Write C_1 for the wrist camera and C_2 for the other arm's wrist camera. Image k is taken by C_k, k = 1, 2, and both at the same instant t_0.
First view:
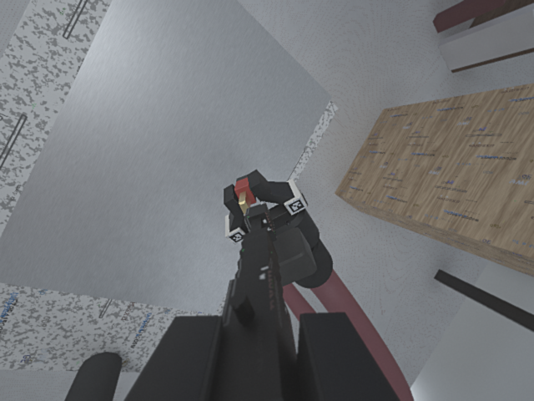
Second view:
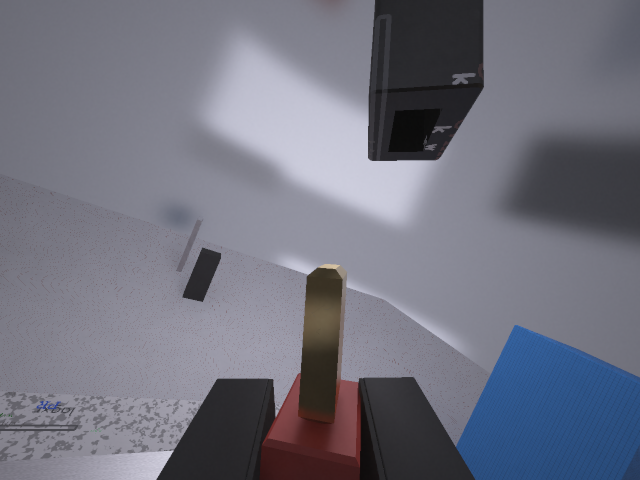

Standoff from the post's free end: 22.0 mm
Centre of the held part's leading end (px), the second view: (411, 133)
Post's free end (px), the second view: (329, 266)
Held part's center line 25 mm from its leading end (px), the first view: (260, 236)
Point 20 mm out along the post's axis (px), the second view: (337, 149)

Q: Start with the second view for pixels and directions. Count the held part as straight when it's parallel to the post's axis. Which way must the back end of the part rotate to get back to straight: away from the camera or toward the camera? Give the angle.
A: Toward the camera, 6.9°

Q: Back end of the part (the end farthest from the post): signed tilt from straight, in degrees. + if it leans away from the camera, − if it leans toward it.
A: 6.9°

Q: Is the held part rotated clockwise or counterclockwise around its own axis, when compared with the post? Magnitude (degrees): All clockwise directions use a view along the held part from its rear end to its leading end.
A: 1.5 degrees clockwise
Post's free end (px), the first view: (244, 208)

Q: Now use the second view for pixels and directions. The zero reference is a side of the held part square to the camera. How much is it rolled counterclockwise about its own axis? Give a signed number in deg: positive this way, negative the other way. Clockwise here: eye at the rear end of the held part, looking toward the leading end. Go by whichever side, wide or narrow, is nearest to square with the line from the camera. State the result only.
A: 8.6
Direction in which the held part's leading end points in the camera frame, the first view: [-0.03, -0.29, 0.96]

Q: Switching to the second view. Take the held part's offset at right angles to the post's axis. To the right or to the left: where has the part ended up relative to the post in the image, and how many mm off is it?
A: To the right, 11.8 mm
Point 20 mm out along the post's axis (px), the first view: (243, 221)
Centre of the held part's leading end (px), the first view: (260, 218)

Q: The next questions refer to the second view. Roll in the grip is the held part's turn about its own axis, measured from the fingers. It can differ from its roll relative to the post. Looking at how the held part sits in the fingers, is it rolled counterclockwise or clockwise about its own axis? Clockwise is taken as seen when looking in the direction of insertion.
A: Counterclockwise
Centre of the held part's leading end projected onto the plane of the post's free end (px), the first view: (259, 203)
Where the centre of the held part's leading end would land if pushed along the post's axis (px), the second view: (403, 272)
